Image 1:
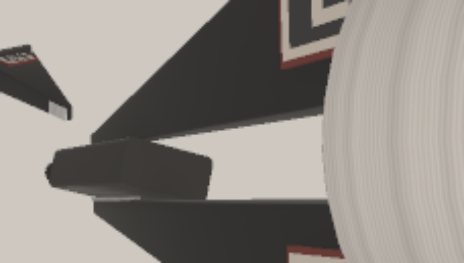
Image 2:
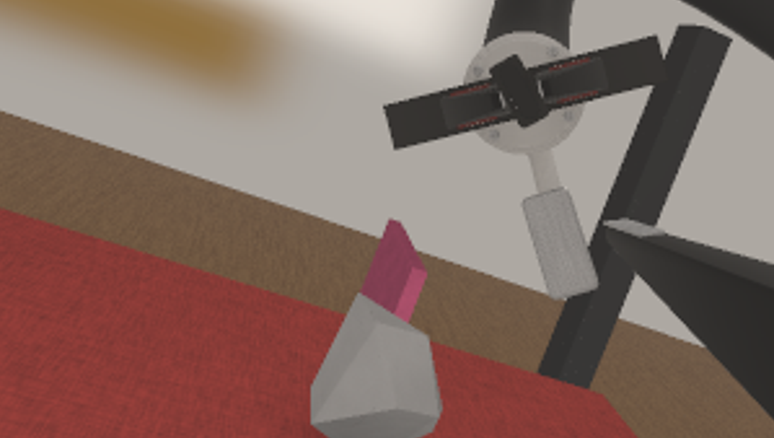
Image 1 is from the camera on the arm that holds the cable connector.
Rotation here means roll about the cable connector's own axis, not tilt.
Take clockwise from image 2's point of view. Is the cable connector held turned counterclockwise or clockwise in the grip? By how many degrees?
15° counterclockwise
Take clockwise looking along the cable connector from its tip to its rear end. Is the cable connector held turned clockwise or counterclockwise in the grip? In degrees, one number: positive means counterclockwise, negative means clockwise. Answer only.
+15
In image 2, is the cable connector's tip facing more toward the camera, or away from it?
Toward
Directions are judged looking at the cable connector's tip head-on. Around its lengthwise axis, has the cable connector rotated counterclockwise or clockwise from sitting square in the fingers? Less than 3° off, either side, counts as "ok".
Counterclockwise
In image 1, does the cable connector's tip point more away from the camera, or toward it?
Away
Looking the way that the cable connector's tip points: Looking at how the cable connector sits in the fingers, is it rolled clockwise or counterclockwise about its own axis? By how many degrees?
15° clockwise
